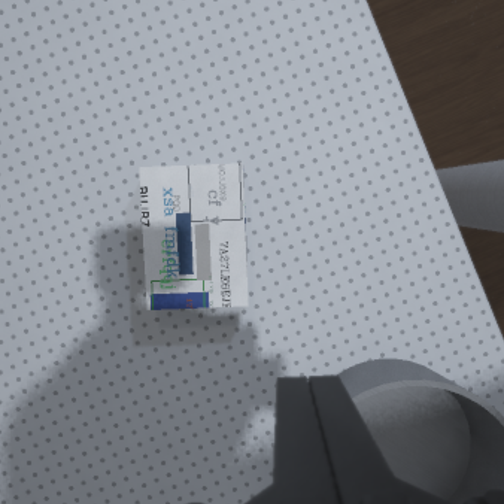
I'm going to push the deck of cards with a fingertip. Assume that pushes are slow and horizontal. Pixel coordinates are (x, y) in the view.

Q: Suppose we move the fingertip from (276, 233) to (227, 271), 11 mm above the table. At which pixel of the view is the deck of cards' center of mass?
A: (196, 236)

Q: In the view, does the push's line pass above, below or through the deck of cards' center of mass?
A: Below it

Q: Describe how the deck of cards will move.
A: It slides, and turns clockwise by about 25° (seen from above).
